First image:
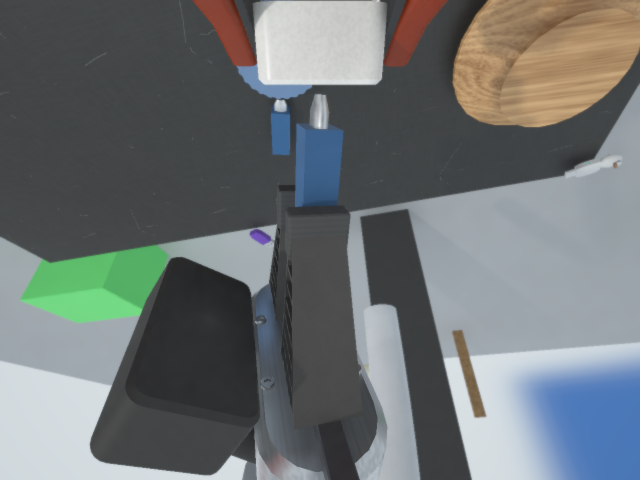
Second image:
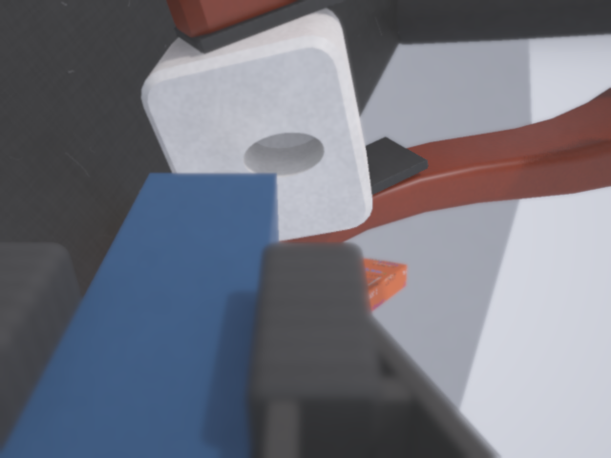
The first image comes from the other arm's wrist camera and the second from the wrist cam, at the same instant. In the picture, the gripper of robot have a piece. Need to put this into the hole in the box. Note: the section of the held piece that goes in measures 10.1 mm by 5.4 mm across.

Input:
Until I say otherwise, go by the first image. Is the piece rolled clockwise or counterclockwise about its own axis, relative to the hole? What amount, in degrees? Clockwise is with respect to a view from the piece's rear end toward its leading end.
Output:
Clockwise, 13°
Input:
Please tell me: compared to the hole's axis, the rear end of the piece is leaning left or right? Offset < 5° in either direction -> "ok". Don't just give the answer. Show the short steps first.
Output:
Leading end at (320, 94)
30 mm back along its center line: (315, 193)
If it were straight, that would be at (320, 192)
The difference has a component of 4.8 px left
At about 3.01 px/mm, that's 4.8 / 3.01 = 1.6 mm
Its rear end leans asin(1.6 / 30) = 3° that way, so its leading end points right
Answer: ok
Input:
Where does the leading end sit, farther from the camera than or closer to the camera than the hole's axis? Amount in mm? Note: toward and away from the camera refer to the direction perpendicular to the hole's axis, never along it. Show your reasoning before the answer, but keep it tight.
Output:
The first image: leading end at (320, 94), hole at (319, 82)
The second image: leading end at (226, 179), hole at (283, 155)
Let g be the gap along the axis, d the offset away from the first image's camera, and s the offset to the right in the first image
s ≈ 0.1 mm
In the first image it looks 3.1 mm out along the axis: 1.0 g - 0.04 d = 3.1
In the second image it looks -7.3 mm across the axis (right is positive): -0.93 d + 0.36 s = -7.3
Solving: g = 3.4 mm, d = 7.9 mm
Answer: Farther, 7.9 mm
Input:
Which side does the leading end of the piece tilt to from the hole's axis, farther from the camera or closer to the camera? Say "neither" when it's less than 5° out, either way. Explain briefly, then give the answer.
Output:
Leading end at (320, 94)
30 mm back along its center line: (315, 193)
If it were straight, that would be at (320, 192)
The difference has a component of 1.4 px closer to the camera
At about 1.06 px/mm, that's 1.4 / 1.06 = 1.3 mm
Its rear end leans asin(1.3 / 30) = 2° that way, so its leading end points farther from the camera
Answer: neither
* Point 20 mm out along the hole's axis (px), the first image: (320, 158)
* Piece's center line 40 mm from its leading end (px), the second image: (161, 426)
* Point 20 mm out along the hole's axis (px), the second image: (272, 243)
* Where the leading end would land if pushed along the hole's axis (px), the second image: (229, 167)
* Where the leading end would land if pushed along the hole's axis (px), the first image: (320, 81)
